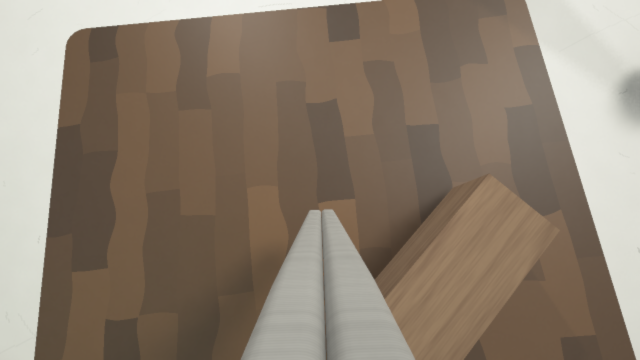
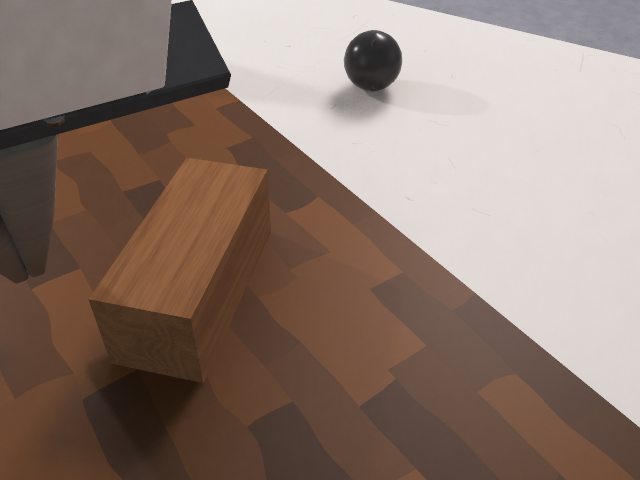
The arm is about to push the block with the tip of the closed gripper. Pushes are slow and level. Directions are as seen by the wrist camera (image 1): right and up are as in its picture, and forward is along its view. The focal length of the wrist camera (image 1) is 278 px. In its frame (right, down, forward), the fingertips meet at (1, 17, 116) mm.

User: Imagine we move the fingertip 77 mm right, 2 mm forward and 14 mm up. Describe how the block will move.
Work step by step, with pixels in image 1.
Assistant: The push goes from (321, 221) to (502, 188).
In image 1, it goes mostly right.
The center of mass is at (445, 271). Projected to the push's height, it's at (451, 273).
The push's line passes above the center of mass.
Pushing right, above the center of mass, turns it clockwise.
Answer: It slides, and turns clockwise by about 25° (seen from above).

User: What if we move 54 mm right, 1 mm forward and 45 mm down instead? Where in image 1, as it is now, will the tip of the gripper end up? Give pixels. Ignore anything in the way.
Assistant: (448, 327)

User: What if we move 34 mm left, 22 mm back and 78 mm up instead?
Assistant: (221, 1)
